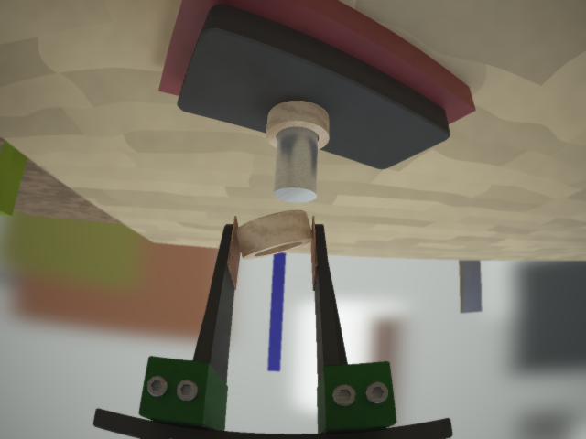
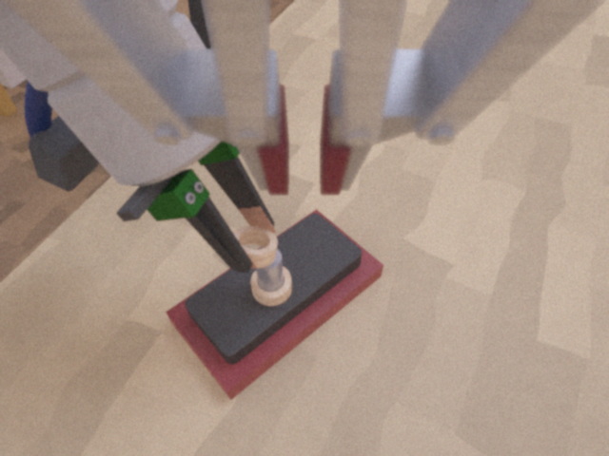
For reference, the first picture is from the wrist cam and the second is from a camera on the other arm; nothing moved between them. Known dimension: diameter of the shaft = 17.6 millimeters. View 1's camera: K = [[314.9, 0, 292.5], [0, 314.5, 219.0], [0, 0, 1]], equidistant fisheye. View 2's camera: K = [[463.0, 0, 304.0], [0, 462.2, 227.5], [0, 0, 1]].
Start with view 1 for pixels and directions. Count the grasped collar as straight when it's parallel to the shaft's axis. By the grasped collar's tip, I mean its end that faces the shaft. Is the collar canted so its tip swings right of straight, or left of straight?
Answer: Left

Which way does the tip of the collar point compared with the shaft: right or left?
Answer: Left

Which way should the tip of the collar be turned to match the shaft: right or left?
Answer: Right

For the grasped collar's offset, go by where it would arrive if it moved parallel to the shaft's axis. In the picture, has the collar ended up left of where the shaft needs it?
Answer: Yes

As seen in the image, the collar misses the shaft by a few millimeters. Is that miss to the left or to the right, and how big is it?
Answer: To the left, 8.7 mm

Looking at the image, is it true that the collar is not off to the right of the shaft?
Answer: Yes

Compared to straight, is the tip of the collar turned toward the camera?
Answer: Yes

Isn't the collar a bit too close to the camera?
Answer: Yes

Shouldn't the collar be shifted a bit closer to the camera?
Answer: No
